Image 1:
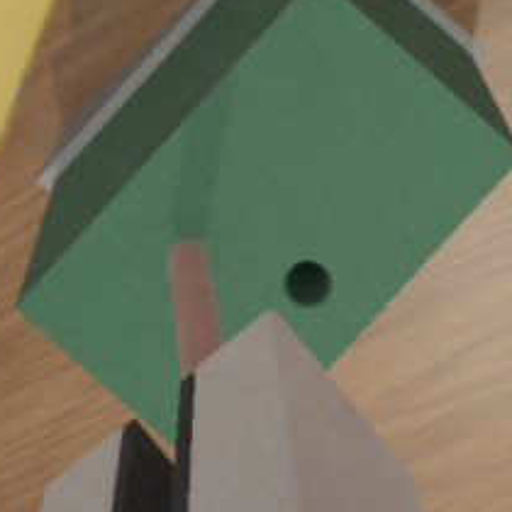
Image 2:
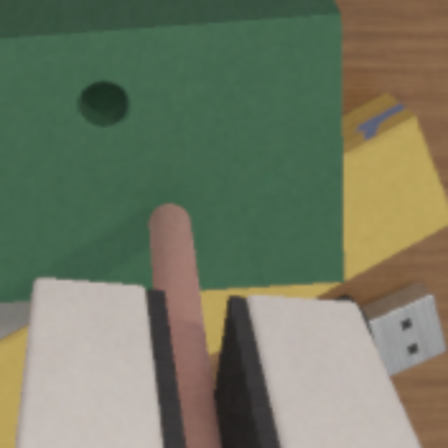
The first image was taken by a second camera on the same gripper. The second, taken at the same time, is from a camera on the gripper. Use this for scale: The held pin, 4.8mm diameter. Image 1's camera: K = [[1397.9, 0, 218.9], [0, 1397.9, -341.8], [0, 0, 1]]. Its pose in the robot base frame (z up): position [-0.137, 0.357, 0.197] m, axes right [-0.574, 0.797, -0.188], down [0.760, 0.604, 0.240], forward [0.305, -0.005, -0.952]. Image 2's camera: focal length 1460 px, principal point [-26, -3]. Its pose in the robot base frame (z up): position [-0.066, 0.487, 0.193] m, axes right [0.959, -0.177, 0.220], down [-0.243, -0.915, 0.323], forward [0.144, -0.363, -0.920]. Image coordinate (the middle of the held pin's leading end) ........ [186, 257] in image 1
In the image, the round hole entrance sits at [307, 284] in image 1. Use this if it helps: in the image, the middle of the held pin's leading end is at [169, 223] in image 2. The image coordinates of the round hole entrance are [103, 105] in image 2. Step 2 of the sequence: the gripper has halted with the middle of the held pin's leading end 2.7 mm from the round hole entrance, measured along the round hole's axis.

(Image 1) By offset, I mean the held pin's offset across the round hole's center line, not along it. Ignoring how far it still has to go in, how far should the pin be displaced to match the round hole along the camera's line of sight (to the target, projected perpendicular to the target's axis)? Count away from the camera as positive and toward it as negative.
+4.8 mm
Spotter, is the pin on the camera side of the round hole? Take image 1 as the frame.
Yes
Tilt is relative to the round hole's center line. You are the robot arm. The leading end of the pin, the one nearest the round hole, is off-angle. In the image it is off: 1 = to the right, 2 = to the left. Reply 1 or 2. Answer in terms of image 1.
2
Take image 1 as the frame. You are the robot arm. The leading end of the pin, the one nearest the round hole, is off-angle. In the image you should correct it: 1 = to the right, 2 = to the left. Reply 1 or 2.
1
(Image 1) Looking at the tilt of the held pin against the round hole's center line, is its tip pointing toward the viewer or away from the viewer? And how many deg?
Toward, 4°
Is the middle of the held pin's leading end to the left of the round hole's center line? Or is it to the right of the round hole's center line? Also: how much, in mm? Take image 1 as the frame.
Left, 15.0 mm
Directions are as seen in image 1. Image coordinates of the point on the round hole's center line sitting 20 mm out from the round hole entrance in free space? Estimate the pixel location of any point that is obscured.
[316, 371]
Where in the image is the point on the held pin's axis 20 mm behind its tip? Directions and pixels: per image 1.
[201, 353]
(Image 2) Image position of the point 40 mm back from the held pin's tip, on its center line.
[187, 395]
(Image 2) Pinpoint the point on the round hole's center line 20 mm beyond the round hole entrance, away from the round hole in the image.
[110, 189]
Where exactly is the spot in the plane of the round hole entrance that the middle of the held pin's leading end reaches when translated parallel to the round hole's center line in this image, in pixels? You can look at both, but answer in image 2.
[167, 211]
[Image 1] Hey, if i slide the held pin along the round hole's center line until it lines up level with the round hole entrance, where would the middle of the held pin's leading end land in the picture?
[187, 247]
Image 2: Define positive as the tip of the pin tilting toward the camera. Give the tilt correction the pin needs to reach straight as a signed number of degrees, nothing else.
7
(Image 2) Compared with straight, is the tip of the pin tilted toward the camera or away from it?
The tip is tilted 7° away from the camera.
